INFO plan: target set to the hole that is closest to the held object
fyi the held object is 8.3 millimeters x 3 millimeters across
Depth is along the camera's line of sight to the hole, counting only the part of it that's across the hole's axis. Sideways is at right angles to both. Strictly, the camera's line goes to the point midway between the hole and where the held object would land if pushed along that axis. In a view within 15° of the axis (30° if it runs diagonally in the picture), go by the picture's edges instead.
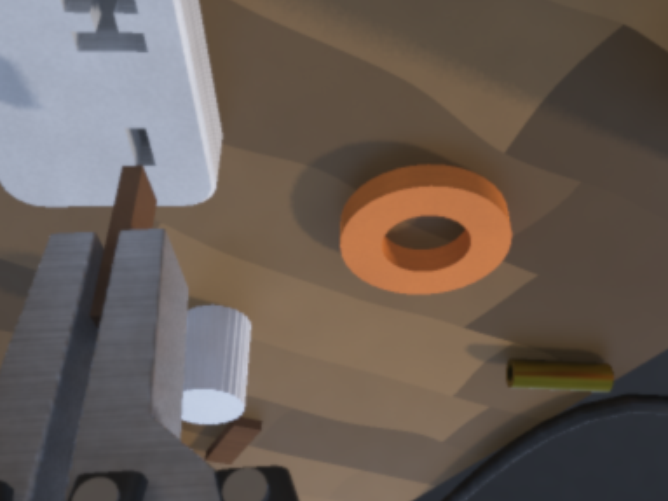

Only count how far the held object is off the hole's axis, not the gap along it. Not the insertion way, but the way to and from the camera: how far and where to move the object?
2.7 mm farther from the camera
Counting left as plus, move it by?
1.0 mm
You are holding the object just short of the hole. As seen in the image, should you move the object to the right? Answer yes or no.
No
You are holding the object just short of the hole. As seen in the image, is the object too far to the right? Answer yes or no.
Yes
